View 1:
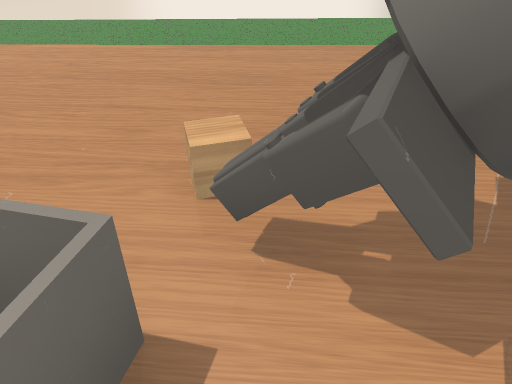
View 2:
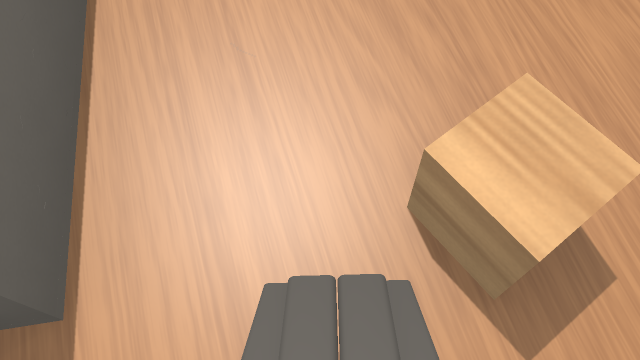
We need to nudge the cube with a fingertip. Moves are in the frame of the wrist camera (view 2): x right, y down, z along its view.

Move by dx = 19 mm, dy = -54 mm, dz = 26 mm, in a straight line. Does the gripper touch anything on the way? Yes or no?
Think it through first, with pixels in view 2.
Path of the gripper's tip: (337, 322) to (425, 27)
Height above the table: 21 mm to 21 mm
After 22 mm, a finger hits the cube at (440, 164).
Answer: Yes
